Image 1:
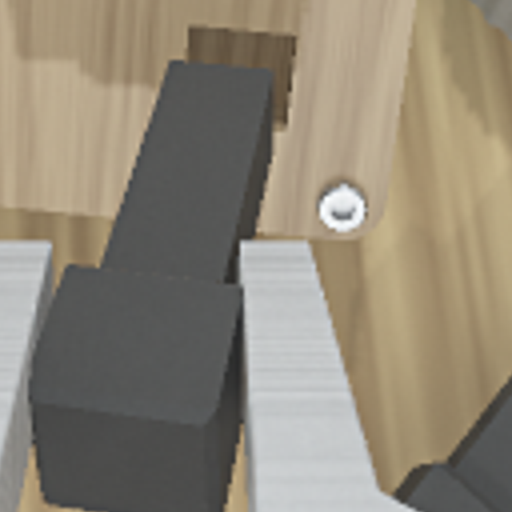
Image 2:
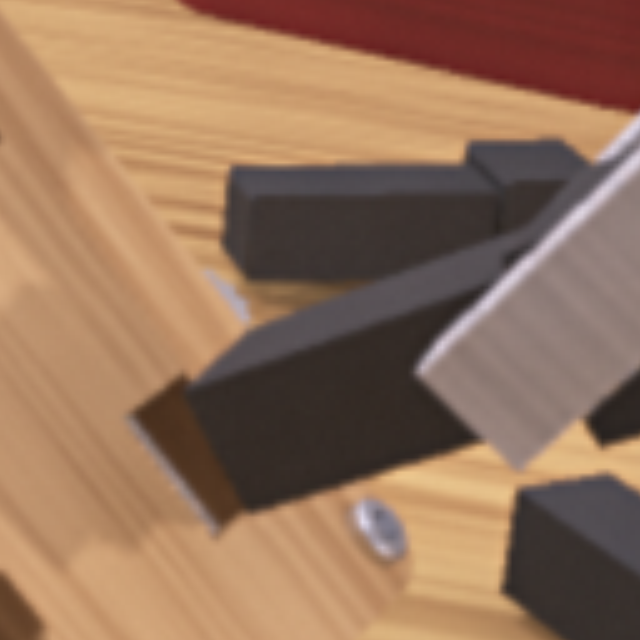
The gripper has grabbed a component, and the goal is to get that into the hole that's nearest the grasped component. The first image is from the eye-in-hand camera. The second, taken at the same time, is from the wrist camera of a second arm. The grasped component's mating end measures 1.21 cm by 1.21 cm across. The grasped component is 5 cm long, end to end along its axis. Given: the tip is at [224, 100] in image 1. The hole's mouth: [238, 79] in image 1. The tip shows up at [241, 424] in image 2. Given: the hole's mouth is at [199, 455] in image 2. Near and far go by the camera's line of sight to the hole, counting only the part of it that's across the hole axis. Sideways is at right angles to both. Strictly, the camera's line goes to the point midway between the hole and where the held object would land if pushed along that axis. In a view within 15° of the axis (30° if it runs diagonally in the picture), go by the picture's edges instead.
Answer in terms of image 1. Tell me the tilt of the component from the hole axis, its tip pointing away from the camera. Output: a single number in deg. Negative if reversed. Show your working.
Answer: Tip at [224, 100]
50 mm back along its center line: [122, 466]
If it were straight, that would be at [197, 368]
The difference has a component of 121.1 px farther from the camera
At about 9.55 px/mm, that's 121.1 / 9.55 = 12.7 mm
Its back end leans asin(12.7 / 50) = 15° that way, so its tip points closer to the camera
=> -15

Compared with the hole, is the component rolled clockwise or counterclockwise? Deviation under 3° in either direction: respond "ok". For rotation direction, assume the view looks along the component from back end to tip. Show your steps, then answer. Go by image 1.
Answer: Across its tip, its midline runs from [180, 96] to [268, 104]
Matched to the hole, that would run from [180, 93] to [268, 107]
So it's rolled about 5° counterclockwise
=> counterclockwise

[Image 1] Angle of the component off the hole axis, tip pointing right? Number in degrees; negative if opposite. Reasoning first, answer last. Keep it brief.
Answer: Tip at [224, 100]
50 mm back along its center line: [122, 466]
If it were straight, that would be at [197, 368]
The difference has a component of 68.7 px left
At about 11.71 px/mm, that's 68.7 / 11.71 = 5.9 mm
Its back end leans asin(5.9 / 50) = 7° that way, so its tip points right
=> 7
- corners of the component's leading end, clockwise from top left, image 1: [178, 61], [267, 70], [268, 138], [182, 129]
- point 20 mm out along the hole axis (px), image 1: [231, 158]
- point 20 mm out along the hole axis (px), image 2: [363, 330]
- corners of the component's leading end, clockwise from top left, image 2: [183, 398], [240, 344], [296, 448], [242, 505]
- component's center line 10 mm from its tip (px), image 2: [333, 392]
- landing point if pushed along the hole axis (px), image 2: [192, 460]
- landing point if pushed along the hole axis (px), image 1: [226, 78]
